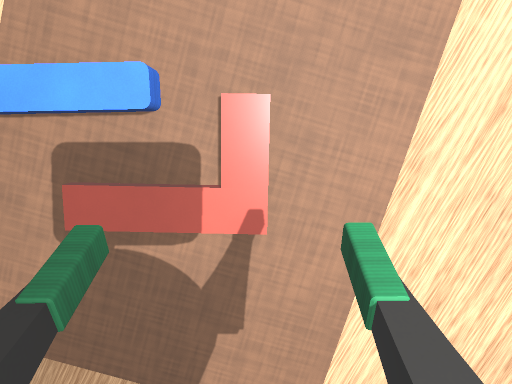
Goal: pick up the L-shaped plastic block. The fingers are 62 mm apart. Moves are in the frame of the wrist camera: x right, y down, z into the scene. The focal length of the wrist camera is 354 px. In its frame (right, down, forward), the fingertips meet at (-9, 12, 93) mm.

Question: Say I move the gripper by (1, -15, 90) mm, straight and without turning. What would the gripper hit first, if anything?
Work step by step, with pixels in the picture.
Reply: Path of the gripper's tip: (223, 237) to (241, 187)
Height above the table: 122 mm to 31 mm
Nothing is in the way.
Answer: Nothing
